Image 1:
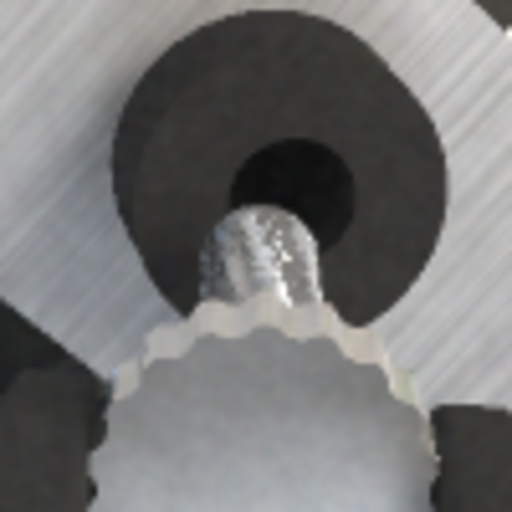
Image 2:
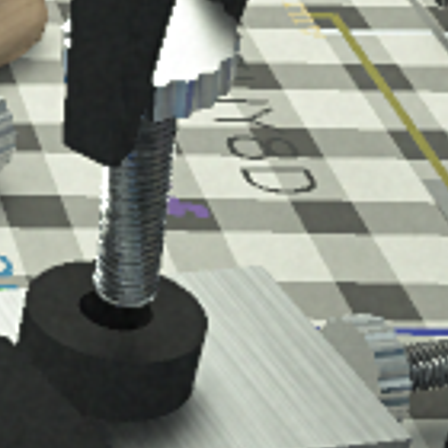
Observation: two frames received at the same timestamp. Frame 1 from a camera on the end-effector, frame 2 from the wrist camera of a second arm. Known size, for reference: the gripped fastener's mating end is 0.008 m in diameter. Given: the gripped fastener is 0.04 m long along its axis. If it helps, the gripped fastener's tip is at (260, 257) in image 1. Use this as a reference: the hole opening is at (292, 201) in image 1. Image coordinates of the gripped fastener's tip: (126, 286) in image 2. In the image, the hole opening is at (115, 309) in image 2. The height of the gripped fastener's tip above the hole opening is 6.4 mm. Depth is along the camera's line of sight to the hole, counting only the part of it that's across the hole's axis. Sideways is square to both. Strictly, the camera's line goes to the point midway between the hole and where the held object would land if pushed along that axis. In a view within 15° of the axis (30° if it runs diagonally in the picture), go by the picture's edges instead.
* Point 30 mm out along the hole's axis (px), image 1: (399, 360)
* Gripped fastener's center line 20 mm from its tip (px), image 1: (261, 361)
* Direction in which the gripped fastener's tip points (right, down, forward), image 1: [-0.04, -0.35, 0.94]
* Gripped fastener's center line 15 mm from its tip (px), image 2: (134, 197)
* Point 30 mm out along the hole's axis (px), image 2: (159, 108)
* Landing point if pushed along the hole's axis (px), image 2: (117, 327)
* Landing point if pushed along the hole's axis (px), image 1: (241, 227)

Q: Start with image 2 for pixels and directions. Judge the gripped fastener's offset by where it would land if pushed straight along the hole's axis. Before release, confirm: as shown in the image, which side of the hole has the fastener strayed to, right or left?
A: Right

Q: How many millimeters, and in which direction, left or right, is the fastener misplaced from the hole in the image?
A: 1 mm, right

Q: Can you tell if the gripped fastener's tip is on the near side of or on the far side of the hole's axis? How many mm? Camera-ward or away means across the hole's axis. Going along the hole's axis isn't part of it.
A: Near side, 4 mm

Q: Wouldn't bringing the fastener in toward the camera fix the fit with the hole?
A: No

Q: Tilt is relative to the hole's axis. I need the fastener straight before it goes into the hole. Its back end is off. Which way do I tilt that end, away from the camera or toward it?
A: Away from the camera.

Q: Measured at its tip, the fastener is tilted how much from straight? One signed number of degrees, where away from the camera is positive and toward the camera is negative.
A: +11°

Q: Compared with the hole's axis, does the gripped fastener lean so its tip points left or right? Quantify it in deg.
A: Right, 5°

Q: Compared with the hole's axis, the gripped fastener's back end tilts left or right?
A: Left
